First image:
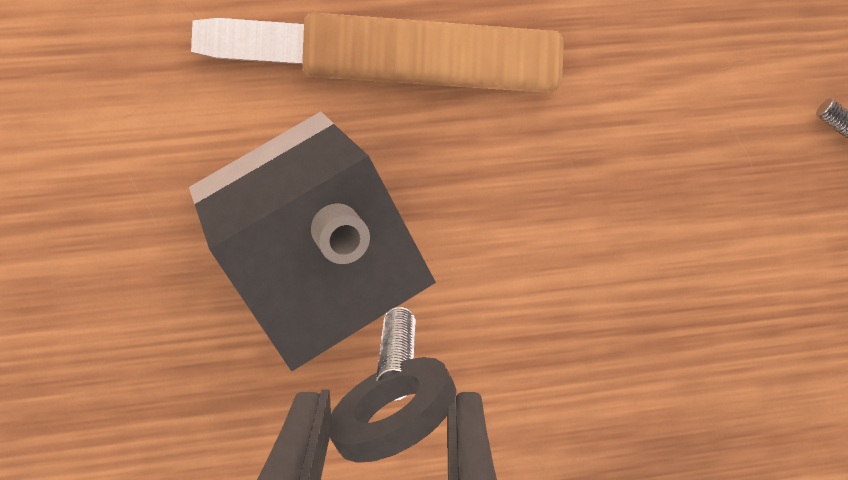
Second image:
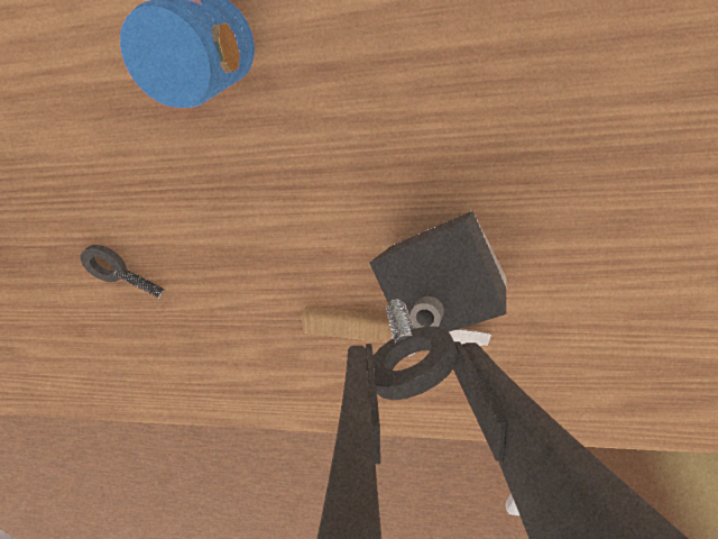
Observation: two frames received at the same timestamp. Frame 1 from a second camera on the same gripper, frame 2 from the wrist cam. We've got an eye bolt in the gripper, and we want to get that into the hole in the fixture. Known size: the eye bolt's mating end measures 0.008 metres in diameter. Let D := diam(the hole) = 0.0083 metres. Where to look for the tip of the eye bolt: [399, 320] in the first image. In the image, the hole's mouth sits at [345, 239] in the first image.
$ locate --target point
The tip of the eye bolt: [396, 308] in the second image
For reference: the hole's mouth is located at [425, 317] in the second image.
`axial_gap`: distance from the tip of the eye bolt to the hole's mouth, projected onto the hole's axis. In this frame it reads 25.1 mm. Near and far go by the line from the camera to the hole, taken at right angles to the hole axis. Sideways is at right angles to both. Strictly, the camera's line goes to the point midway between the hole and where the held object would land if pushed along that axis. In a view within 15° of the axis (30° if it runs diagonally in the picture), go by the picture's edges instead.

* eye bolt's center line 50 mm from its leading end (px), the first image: [389, 437]
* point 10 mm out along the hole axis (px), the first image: [355, 253]
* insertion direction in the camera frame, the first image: [-0.34, -0.34, 0.88]
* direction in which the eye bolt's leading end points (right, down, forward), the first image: [0.01, -0.34, 0.94]
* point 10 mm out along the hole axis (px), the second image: [420, 326]
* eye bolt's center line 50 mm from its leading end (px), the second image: [416, 379]
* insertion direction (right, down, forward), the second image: [0.33, -0.25, 0.91]
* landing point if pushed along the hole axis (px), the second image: [410, 288]
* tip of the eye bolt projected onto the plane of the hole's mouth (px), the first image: [371, 281]
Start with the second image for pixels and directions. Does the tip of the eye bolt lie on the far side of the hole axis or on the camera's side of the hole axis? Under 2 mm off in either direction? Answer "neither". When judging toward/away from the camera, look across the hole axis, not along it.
camera's side
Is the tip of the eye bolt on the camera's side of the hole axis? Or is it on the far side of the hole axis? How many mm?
camera's side, 8 mm
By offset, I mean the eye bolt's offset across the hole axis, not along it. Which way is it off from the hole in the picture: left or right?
Left
